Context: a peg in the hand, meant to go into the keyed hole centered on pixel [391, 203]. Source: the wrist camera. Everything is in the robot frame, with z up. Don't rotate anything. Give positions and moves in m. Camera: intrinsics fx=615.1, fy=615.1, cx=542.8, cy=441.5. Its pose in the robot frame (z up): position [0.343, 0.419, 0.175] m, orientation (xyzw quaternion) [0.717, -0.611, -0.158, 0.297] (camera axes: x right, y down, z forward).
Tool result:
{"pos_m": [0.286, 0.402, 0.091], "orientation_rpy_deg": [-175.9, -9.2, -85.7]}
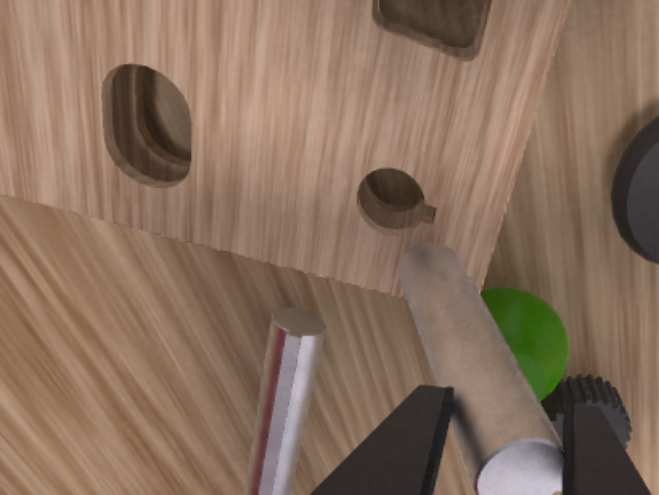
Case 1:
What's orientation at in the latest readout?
[-175.9, -9.2, -85.7]

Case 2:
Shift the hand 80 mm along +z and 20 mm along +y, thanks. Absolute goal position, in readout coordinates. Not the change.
[0.286, 0.422, 0.171]

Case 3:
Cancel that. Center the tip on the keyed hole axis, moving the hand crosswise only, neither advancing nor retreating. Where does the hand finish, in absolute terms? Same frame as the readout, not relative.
[0.300, 0.412, 0.091]
